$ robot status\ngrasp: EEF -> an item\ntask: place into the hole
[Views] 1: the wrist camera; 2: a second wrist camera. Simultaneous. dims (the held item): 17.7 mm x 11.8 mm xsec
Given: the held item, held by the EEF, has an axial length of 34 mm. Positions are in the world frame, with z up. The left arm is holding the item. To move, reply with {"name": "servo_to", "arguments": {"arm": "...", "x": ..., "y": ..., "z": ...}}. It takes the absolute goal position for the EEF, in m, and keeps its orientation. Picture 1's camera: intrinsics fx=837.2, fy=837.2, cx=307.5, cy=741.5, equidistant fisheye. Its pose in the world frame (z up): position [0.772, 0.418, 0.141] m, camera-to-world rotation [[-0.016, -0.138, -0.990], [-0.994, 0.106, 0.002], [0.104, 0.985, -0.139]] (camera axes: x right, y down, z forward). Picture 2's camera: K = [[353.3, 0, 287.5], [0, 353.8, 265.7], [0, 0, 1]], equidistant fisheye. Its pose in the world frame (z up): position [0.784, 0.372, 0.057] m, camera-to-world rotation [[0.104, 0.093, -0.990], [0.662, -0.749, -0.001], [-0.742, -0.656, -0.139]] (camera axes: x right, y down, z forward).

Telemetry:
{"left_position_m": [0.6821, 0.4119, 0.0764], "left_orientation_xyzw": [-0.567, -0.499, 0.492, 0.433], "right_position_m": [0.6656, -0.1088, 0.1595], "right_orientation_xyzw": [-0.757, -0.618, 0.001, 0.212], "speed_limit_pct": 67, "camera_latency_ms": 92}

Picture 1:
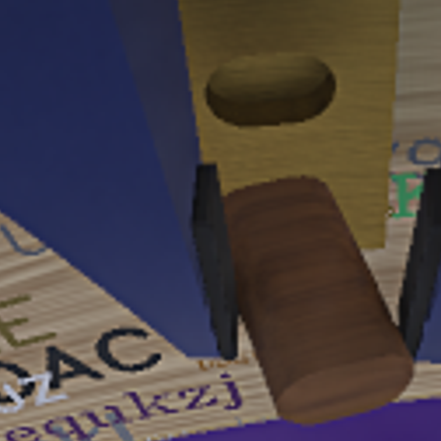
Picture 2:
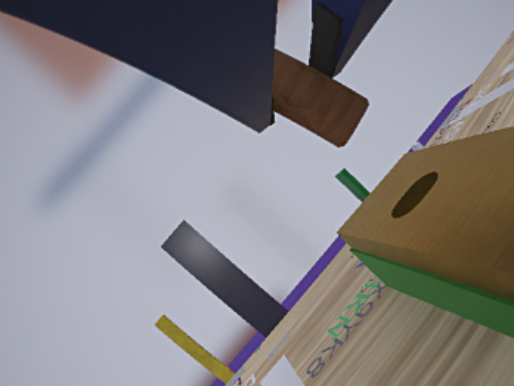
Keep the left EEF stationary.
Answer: {"name": "servo_to", "arguments": {"arm": "left", "x": 0.6821, "y": 0.4119, "z": 0.0764}}
